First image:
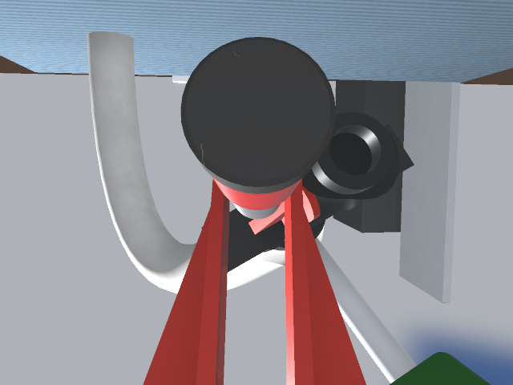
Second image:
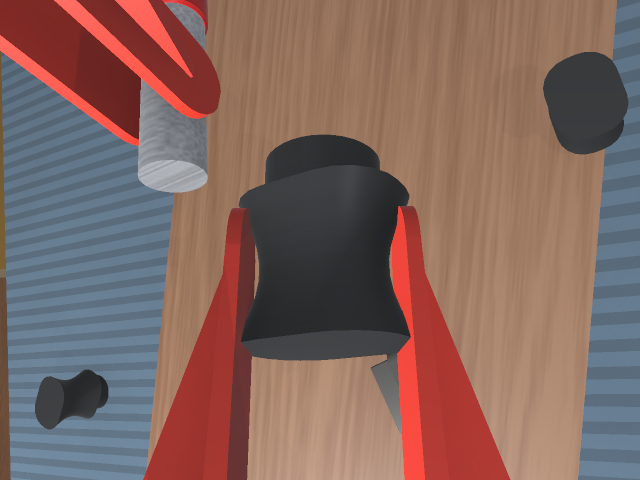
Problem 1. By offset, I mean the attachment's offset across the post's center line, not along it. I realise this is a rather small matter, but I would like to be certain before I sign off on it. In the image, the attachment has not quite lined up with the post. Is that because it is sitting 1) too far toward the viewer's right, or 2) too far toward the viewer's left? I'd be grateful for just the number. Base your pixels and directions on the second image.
1
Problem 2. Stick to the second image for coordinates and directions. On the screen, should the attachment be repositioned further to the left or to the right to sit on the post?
It should be repositioned further to the left.
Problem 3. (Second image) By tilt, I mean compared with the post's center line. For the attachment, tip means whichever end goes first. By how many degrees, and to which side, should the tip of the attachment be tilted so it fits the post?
5° to the left
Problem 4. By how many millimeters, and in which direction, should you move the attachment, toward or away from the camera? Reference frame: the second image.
6 mm away from the camera
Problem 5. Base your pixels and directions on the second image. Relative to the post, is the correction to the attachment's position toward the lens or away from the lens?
Away from the lens
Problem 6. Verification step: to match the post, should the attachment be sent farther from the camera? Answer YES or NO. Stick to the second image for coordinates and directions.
YES
